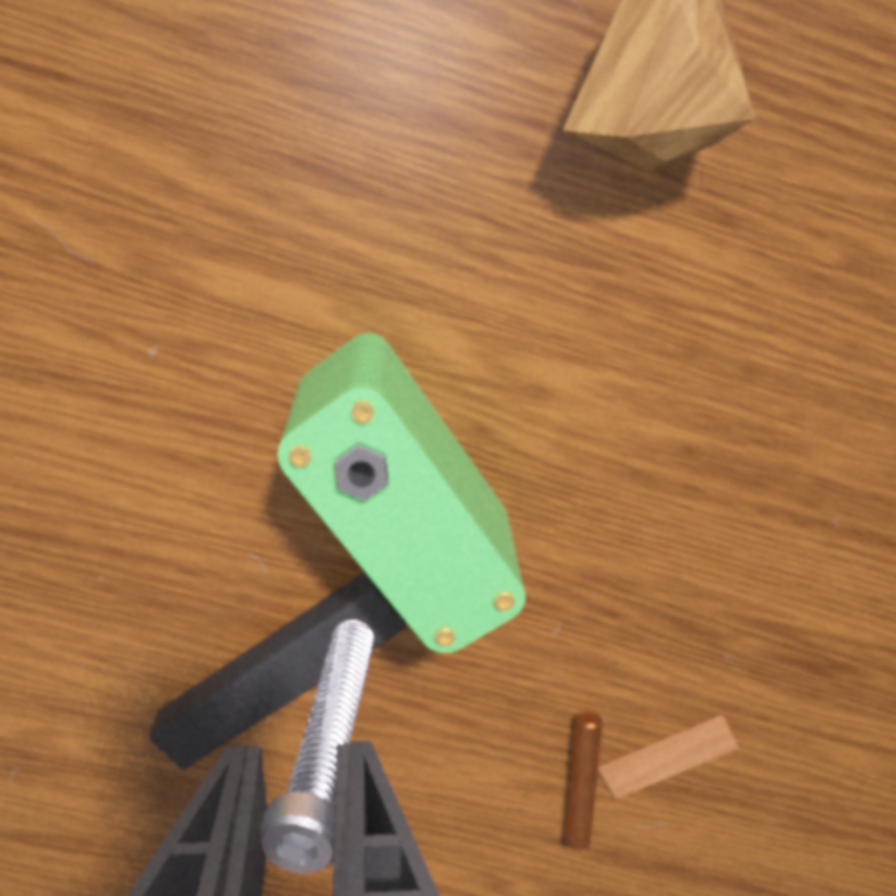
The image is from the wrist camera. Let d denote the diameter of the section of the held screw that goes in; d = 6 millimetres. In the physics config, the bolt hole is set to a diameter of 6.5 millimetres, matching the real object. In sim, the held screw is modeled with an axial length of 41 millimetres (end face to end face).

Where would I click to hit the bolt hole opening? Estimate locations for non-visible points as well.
(361, 474)
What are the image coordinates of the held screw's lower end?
(353, 635)
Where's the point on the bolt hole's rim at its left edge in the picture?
(347, 473)
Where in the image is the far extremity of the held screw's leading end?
(352, 651)
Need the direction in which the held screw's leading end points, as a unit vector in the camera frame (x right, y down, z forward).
[0.12, -0.60, 0.79]
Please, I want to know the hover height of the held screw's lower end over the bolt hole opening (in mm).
88.0 mm
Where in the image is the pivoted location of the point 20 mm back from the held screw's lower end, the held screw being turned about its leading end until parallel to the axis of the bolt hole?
(347, 715)
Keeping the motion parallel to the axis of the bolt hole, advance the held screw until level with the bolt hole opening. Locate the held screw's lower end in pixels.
(370, 431)
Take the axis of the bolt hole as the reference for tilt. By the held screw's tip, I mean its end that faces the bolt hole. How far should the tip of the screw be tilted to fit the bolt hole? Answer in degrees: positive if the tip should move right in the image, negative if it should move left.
-6°
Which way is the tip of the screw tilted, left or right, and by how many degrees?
Right, 6 degrees
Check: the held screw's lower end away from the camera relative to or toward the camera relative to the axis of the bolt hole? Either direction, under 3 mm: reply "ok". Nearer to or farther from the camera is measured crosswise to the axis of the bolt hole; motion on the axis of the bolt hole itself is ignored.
toward
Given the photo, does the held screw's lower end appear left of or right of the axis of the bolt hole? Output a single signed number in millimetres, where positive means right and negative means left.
+1.2
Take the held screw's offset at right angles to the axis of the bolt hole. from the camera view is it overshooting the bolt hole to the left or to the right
to the right
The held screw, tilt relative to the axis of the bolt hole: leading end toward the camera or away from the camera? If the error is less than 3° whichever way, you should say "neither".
toward
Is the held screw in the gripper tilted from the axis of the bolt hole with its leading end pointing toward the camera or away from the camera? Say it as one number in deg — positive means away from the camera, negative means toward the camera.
-5
